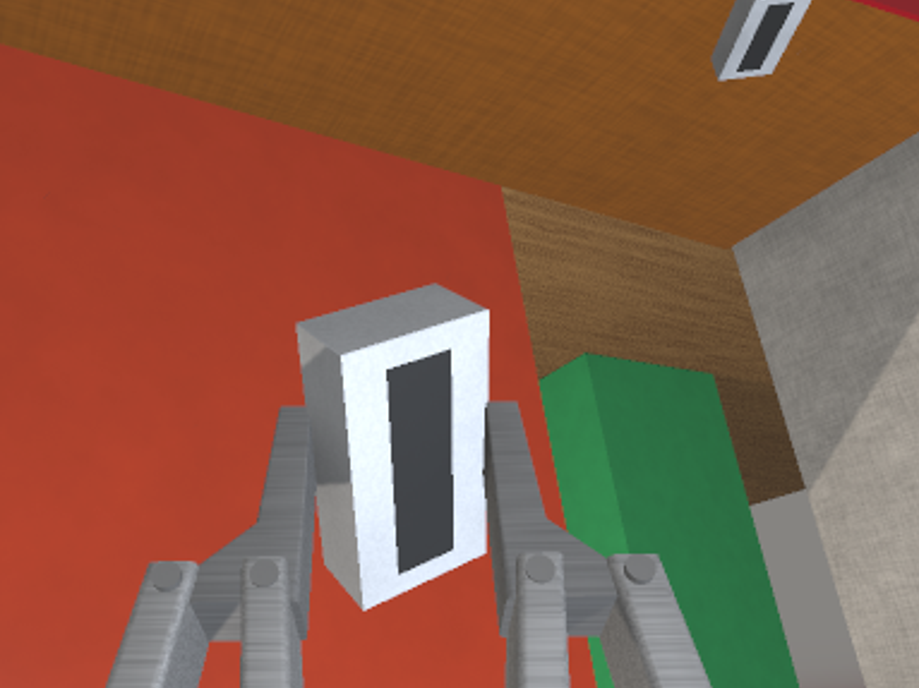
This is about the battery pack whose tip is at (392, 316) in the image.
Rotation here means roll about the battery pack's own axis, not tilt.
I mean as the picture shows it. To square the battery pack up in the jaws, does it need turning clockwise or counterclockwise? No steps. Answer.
Clockwise
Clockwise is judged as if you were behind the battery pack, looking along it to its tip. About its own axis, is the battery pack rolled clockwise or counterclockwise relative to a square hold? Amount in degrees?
32 degrees clockwise
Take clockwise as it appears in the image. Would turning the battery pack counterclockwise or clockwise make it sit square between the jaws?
Clockwise
